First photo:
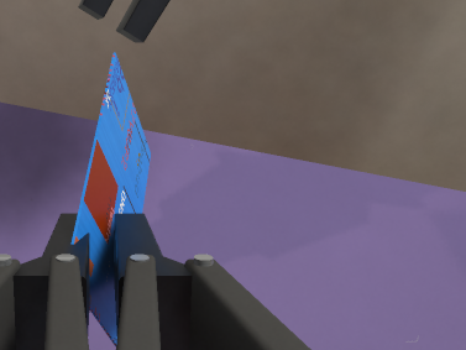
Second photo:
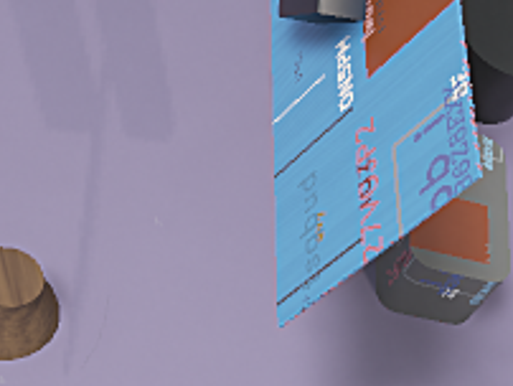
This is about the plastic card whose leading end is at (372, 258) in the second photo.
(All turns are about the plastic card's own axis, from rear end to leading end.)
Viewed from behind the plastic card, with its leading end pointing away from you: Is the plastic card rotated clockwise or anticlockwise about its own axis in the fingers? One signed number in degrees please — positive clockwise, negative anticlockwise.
-17
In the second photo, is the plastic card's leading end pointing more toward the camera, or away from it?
Toward
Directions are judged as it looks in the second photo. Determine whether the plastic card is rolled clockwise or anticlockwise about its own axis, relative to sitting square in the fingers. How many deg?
Clockwise, 17°
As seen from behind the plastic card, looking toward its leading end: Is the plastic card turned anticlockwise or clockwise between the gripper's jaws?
Anticlockwise
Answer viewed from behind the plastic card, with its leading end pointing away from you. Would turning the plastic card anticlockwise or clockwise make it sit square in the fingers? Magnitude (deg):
Clockwise, 17°
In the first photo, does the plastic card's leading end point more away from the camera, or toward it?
Away
